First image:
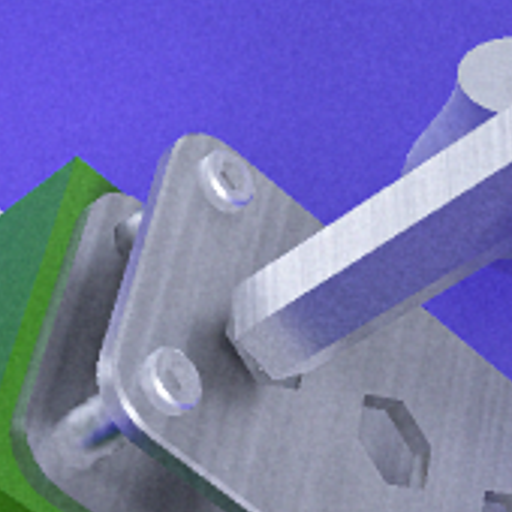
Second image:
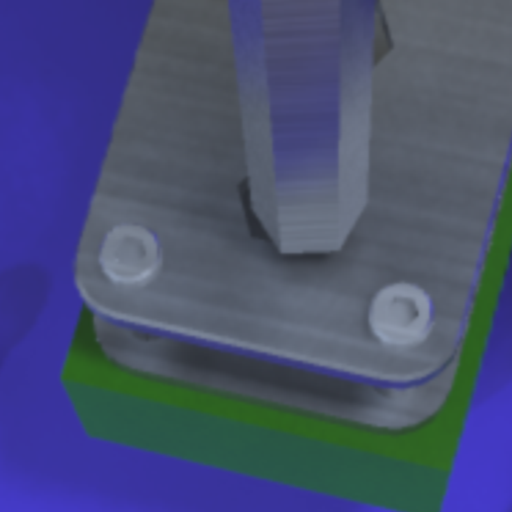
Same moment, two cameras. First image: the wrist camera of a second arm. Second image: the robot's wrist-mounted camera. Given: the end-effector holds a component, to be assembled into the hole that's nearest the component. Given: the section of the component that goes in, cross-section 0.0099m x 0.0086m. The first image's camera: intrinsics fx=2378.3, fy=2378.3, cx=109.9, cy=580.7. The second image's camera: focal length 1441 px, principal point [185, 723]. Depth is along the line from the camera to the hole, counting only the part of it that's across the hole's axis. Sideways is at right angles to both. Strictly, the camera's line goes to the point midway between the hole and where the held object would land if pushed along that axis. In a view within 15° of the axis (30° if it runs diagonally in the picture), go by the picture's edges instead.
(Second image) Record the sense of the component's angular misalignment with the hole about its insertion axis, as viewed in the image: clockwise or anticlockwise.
anticlockwise
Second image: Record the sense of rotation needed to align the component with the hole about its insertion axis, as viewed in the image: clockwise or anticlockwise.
clockwise
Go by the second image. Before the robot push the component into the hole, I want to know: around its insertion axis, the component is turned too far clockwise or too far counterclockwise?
Too far counterclockwise
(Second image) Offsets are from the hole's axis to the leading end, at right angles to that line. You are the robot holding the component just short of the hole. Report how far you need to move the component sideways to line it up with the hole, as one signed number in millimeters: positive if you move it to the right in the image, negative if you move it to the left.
-1.5 mm
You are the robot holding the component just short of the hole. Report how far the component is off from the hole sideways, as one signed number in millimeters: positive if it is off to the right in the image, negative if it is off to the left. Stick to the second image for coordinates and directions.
+1.5 mm
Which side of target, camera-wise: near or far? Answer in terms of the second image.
Near.
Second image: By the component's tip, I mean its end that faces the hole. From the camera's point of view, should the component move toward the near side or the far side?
Toward the far side.
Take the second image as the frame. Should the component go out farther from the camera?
Yes
